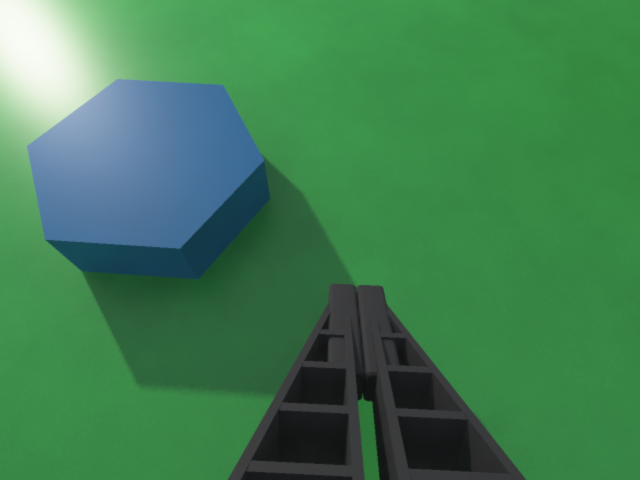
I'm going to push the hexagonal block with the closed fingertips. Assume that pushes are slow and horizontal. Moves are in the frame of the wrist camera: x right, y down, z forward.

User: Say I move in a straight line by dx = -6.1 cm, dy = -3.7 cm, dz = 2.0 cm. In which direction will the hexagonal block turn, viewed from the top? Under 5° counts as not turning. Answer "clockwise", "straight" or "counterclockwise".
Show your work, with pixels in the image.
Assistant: The push goes from (355, 295) to (177, 181).
In the image, it goes mostly left.
The center of mass is at (155, 173). Projected to the push's height, it's at (151, 165).
The push's line passes through the center of mass.
Pushing left, through the center of mass, slides it with almost no turn.
Answer: straight

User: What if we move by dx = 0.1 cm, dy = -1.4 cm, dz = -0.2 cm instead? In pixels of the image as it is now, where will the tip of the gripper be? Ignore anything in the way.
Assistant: (359, 249)
